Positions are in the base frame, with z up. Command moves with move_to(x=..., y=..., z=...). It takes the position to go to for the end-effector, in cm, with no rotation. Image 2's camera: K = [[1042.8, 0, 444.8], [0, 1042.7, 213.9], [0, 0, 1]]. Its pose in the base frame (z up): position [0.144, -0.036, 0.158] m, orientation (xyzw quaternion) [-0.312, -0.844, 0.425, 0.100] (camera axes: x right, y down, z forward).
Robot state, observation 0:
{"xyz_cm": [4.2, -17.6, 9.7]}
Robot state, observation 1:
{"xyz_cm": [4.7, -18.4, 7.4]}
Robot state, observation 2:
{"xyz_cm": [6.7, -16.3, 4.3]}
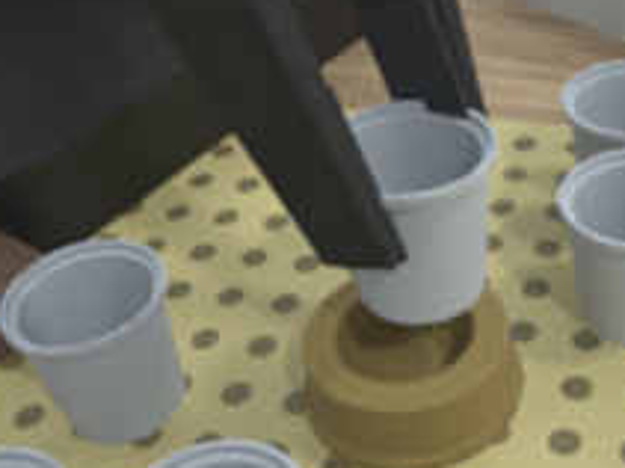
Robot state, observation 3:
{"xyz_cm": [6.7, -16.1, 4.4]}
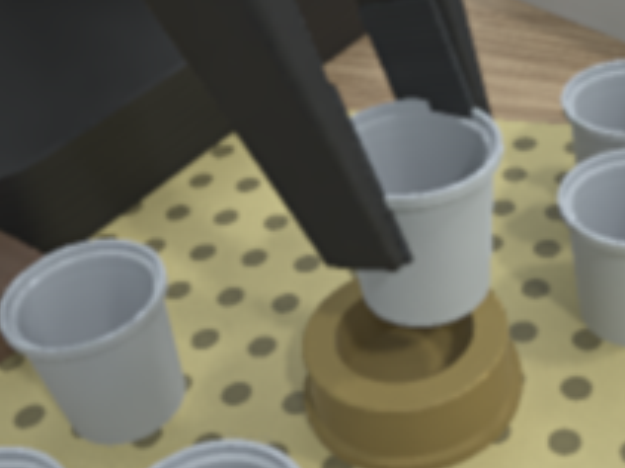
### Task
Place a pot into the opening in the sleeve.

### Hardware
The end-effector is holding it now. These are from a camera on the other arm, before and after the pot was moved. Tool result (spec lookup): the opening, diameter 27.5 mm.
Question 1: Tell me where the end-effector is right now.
[6.7, -16.1, 4.4]
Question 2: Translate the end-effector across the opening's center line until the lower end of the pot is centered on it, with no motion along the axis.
move_to(x=7.2, y=-16.4, z=4.4)
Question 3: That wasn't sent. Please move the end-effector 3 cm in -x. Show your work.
Now at [6.7, -16.1, 4.4]
Move by [-3.0, 0.0, 0.0]
x: 6.7 - 3.0 = 3.7
y: -16.1 + 0.0 = -16.1
z: 4.4 + 0.0 = 4.4
Final answer: move_to(x=3.7, y=-16.1, z=4.4)
